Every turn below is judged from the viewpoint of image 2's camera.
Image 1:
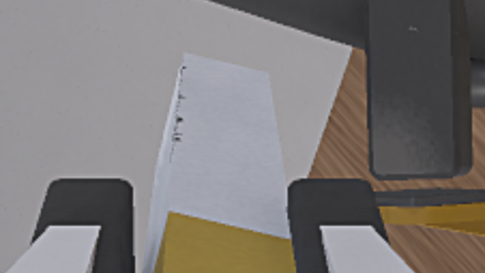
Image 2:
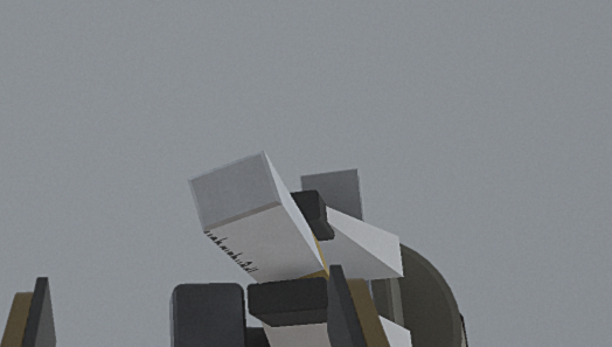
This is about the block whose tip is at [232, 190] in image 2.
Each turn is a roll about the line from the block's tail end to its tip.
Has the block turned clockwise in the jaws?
no
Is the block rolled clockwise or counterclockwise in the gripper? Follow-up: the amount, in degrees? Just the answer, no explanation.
counterclockwise, 13.9°
